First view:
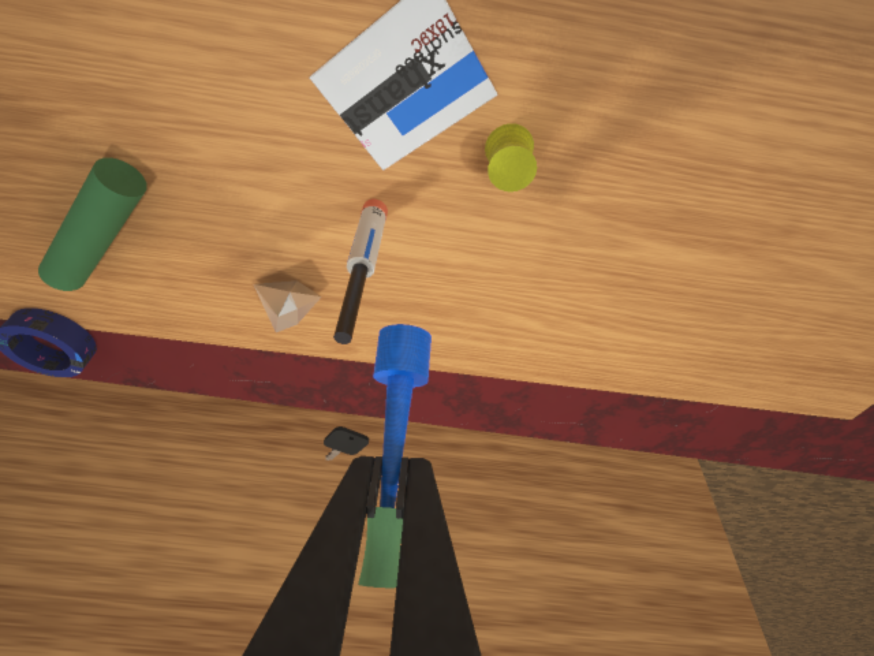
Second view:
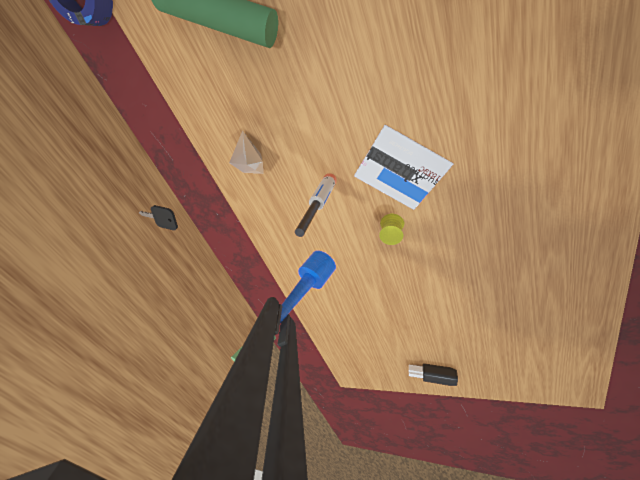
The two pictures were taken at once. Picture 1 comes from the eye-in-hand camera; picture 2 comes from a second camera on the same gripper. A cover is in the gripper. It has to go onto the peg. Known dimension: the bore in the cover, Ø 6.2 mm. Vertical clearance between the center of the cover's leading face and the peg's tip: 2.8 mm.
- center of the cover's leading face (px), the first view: [405, 334]
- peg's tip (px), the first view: [342, 338]
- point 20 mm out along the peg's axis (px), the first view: [329, 389]
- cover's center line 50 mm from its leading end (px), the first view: [386, 511]
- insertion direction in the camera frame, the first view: [0.04, -0.72, 0.70]
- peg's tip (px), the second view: [299, 232]
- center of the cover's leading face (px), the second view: [324, 261]
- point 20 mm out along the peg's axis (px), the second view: [286, 254]
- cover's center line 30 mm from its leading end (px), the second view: [292, 300]
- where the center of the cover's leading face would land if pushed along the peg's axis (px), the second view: [325, 257]
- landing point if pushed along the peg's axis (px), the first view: [406, 328]
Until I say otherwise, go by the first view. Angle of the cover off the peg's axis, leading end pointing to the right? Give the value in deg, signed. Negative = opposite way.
-3
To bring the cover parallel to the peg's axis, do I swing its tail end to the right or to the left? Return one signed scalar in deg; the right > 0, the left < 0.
-3
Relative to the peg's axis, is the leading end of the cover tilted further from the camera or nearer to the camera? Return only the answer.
nearer
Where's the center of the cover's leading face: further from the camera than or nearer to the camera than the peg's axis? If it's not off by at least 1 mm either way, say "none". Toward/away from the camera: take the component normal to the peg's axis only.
nearer
